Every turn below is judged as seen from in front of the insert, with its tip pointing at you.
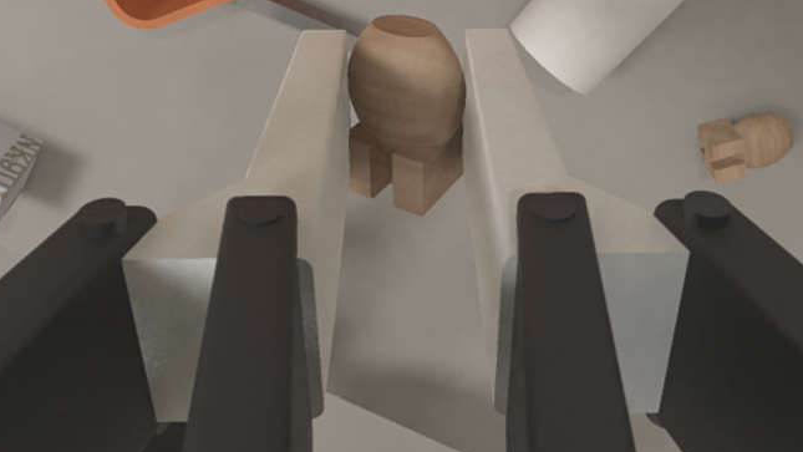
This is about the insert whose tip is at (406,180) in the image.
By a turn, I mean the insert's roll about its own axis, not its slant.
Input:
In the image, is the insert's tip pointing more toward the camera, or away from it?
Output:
Away
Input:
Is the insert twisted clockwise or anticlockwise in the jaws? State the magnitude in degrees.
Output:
32° anticlockwise
